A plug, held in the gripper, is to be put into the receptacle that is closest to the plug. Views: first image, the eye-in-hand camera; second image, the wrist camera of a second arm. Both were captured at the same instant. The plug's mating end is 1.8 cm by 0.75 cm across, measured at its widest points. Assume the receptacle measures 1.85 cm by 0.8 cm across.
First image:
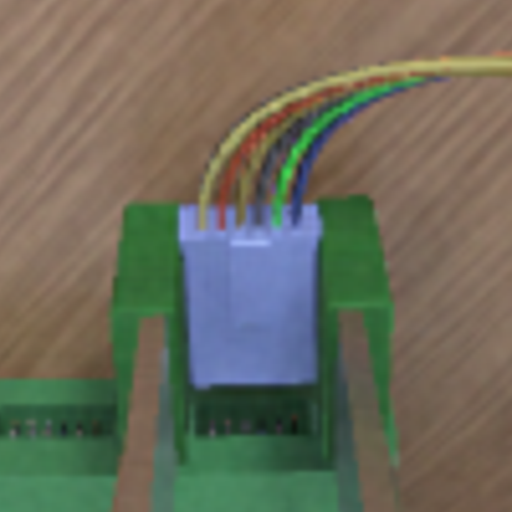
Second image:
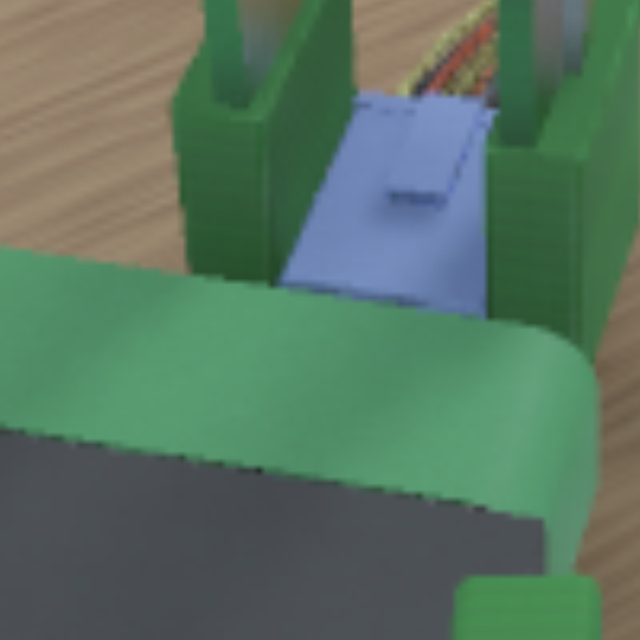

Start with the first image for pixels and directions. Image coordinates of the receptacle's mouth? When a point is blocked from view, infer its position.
(253, 418)
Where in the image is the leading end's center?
(252, 369)
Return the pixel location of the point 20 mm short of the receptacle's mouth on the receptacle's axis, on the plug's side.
(250, 312)
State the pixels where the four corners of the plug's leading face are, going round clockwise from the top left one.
(191, 354), (313, 351), (316, 383), (190, 387)
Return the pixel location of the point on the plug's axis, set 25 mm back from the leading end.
(248, 225)
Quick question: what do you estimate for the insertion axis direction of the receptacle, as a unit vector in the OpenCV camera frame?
[0.04, 0.89, 0.46]
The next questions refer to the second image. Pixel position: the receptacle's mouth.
(349, 405)
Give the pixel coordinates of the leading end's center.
(382, 325)
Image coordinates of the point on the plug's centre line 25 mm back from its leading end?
(455, 143)
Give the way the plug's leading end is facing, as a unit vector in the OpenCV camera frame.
[-0.22, 0.67, -0.71]
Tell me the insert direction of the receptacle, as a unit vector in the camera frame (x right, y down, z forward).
[-0.22, 0.67, -0.71]
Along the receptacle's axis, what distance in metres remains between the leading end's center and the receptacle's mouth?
0.010 m
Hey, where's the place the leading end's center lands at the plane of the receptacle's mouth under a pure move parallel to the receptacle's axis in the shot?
(350, 404)
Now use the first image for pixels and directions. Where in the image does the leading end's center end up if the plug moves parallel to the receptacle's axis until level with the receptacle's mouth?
(254, 418)
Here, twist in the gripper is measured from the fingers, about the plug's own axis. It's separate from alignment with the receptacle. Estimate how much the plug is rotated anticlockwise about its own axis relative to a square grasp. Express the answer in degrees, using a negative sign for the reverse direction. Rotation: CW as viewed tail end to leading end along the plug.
0.0
